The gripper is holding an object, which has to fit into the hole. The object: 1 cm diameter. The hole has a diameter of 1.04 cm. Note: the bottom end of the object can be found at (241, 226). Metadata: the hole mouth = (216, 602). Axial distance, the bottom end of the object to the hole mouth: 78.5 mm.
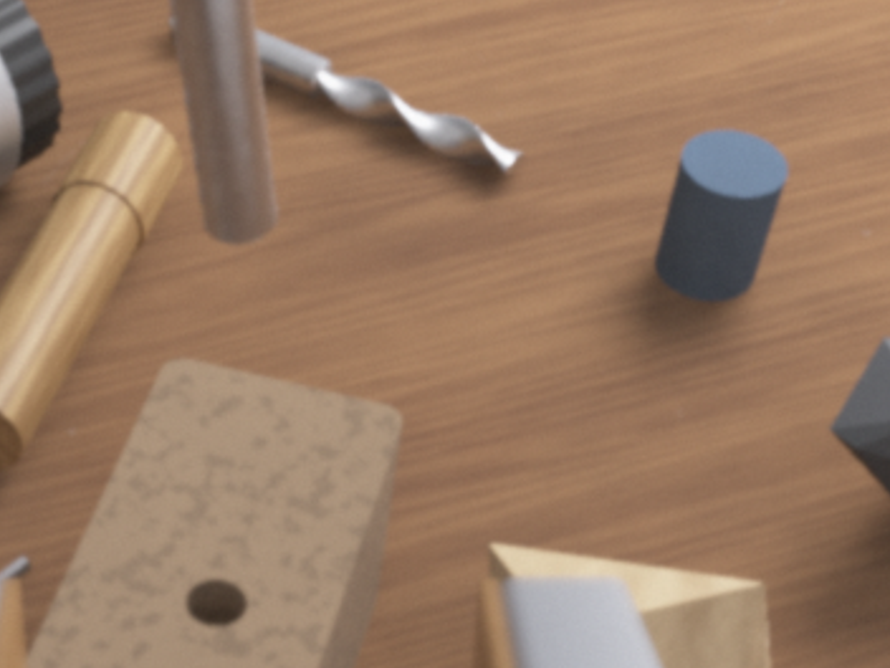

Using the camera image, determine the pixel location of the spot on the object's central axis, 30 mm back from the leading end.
(214, 24)

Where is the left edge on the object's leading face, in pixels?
(211, 229)

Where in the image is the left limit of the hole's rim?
(185, 601)

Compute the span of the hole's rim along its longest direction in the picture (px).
62 px

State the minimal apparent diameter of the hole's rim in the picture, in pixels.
47 px

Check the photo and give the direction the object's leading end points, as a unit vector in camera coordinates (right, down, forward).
[0.11, 0.64, 0.77]

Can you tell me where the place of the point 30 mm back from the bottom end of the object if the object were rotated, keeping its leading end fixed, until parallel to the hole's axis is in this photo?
(250, 30)

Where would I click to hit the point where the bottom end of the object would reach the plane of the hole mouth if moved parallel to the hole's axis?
(223, 605)

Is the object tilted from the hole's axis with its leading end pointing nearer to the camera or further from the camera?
nearer

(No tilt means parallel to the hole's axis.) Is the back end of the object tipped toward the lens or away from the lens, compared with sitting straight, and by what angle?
Away from the lens, 3°

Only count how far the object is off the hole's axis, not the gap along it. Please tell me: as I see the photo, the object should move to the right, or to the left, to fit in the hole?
To the left

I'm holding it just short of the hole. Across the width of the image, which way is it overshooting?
To the right.

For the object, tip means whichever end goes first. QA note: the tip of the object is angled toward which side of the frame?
Right
